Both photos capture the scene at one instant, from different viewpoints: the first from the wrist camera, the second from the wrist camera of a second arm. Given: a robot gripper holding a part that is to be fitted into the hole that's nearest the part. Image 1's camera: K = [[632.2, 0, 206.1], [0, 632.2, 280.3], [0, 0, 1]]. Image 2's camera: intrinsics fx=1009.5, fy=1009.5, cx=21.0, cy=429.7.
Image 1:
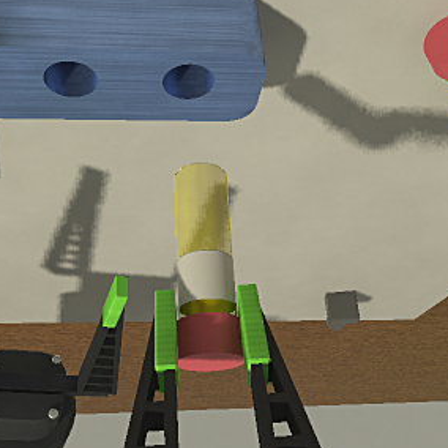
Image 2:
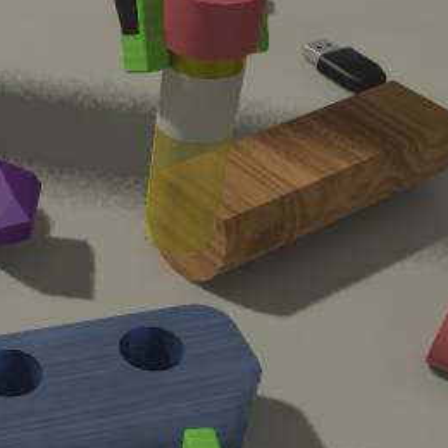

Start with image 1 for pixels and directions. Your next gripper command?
Shift the part 1.5 mm to the left and 0.6 mm nearer to the camera. Then slide it straight in.
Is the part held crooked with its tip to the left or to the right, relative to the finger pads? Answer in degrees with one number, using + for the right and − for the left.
1
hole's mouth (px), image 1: (188, 82)
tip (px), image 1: (200, 175)
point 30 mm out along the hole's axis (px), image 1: (194, 163)
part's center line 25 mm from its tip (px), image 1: (204, 251)
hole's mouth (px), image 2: (151, 348)
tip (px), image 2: (177, 236)
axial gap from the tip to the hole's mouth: 34.0 mm
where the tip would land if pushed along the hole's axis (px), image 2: (158, 348)
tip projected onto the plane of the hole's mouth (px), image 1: (193, 83)
